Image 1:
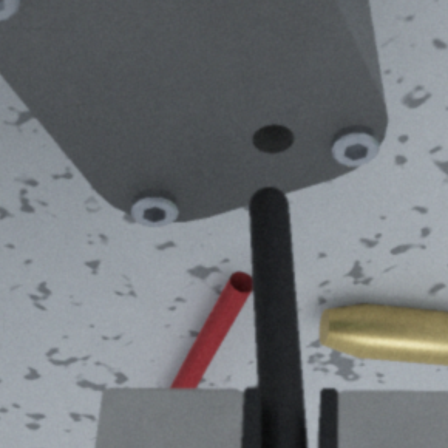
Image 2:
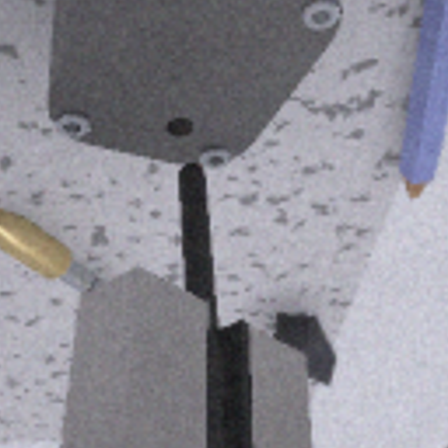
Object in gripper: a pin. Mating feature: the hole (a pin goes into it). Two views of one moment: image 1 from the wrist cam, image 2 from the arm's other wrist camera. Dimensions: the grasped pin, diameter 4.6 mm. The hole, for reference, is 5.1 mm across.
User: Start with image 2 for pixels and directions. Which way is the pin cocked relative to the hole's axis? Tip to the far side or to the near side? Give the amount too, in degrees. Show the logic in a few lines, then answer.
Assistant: If it were straight, the pin would be seen about 52° from end-on
It's seen about 52° from end-on
Its rear end leans 52 - 52 = 0°
So: 0 degrees
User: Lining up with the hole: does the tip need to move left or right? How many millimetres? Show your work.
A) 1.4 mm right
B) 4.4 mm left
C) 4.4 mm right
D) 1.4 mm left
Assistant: Tip at (191, 165), hole at (180, 127)
Gap along the axis ≈ 10.9 mm
Pushed straight in, it lands at (187, 116)
Its miss has a component of 7.7 px right
Scale that way ≈ 5.7 px/mm
Offset = 7.7 / 5.7 = 1.4 mm
So: D
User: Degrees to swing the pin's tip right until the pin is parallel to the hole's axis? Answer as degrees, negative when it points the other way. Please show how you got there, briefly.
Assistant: Tip at (191, 165)
20 mm back along its center line: (198, 269)
If it were straight, that would be at (198, 269)
The difference has a component of 0.0 px right
At about 6.64 px/mm, that's 0.0 / 6.64 = 0.0 mm
Its rear end leans asin(0.0 / 20) = 0° that way
So: 0
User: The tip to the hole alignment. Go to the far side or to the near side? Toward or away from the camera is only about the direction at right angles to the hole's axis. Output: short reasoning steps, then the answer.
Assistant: Image 2: tip at (191, 165), hole at (180, 127)
Image 1: tip at (268, 191), hole at (273, 139)
Let g be the gap along the axis, d the offset away from image 2's camera, and s the offset to the right in image 2
s ≈ 1.4 mm
In image 2 it looks 6.5 mm out along the axis: 0.76 g + 0.65 d = 6.5
In image 1 it looks -1.0 mm across the axis (right is positive): 0.71 d + 0.7 s = -1.0
Solving: g = 10.9 mm, d = -2.8 mm
So: far side
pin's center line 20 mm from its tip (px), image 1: (277, 338)
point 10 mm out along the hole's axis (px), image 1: (277, 201)
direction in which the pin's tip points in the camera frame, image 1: [-0.10, -0.73, 0.67]
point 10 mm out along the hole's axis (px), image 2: (183, 172)
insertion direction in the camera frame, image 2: [-0.10, -0.78, 0.62]
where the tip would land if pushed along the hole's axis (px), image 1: (263, 123)
